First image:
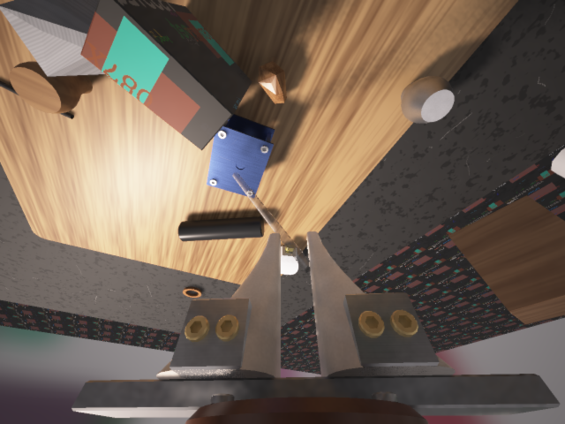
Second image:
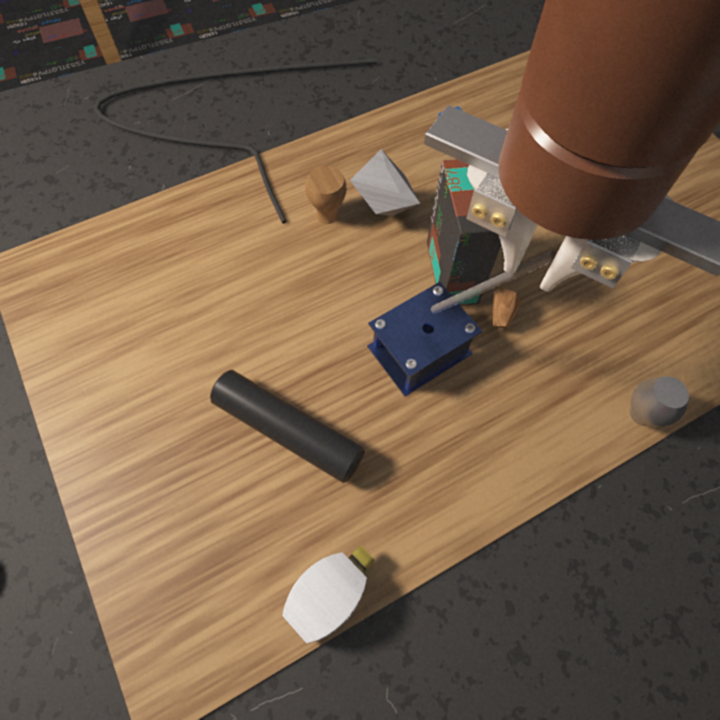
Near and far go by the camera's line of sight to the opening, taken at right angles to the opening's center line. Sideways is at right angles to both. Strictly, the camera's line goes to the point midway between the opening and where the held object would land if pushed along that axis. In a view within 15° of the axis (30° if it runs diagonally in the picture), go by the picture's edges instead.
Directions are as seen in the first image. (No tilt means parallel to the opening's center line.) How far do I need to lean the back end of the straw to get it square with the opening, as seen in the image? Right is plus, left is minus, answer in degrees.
-25°
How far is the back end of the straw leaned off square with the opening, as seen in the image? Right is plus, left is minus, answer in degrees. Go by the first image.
25°
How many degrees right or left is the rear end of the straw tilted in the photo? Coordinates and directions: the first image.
25° right.
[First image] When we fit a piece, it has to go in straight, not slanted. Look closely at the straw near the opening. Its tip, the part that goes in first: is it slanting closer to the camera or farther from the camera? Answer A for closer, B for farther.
B
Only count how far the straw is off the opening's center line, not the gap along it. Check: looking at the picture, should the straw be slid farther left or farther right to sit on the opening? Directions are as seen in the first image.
Farther right
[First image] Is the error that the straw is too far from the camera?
No
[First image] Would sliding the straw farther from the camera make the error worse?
No
